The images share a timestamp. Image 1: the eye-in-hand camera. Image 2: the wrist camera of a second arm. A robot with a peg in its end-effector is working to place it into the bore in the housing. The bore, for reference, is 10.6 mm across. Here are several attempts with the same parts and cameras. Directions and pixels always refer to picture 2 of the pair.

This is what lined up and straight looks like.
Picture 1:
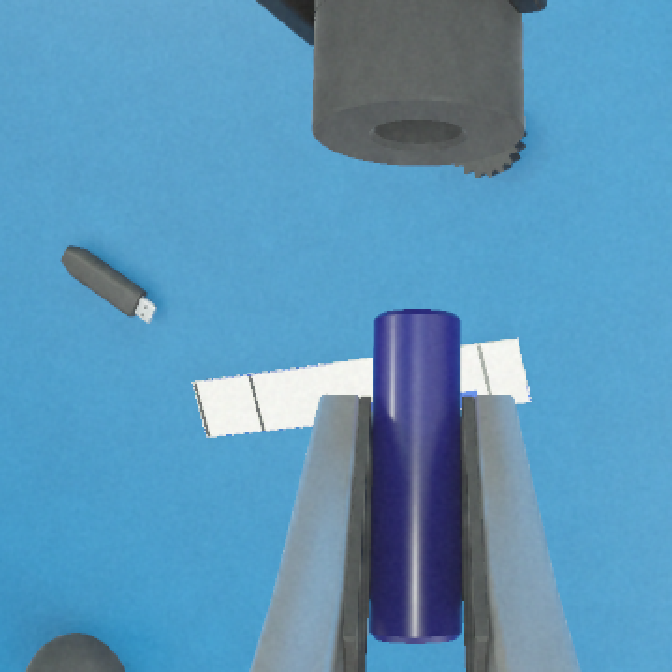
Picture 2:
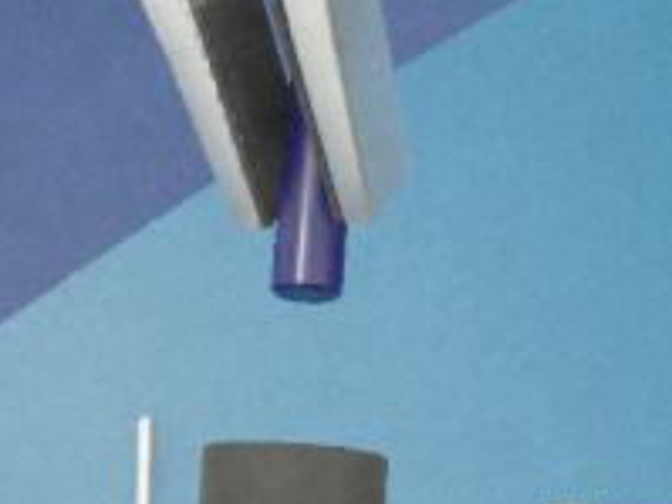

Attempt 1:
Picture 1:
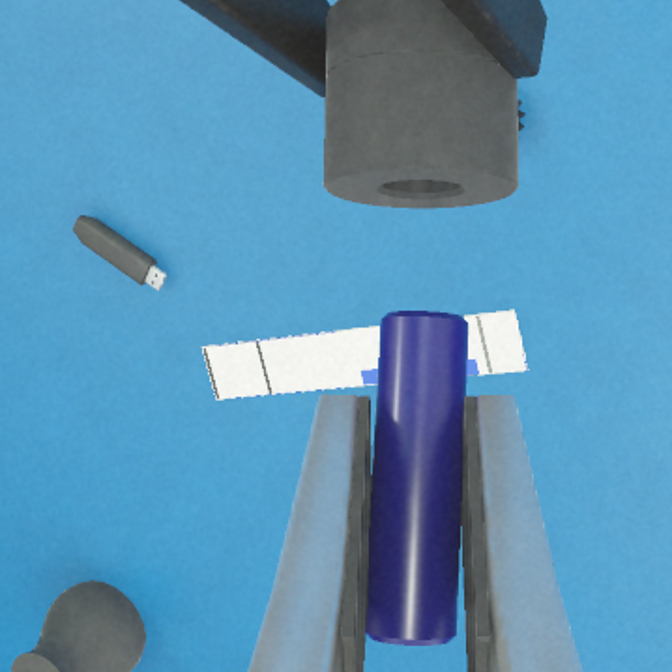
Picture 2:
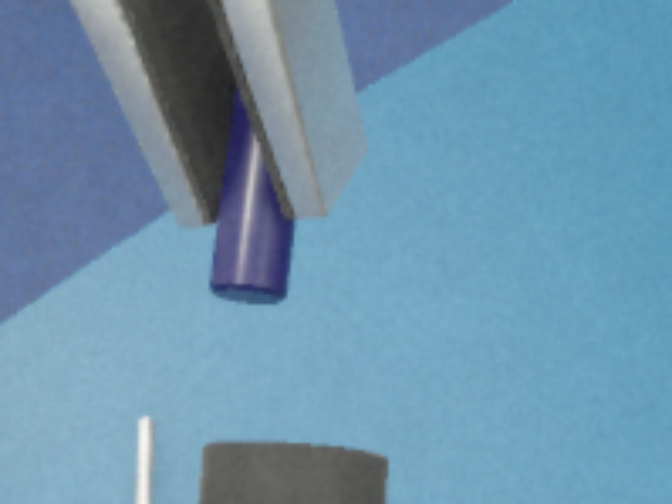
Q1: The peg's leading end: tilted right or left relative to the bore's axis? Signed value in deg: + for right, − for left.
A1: -2
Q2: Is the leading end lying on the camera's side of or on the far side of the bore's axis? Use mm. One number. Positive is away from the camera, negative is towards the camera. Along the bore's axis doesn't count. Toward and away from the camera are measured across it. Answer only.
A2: -13.1
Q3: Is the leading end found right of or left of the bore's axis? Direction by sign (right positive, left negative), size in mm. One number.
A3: -7.9
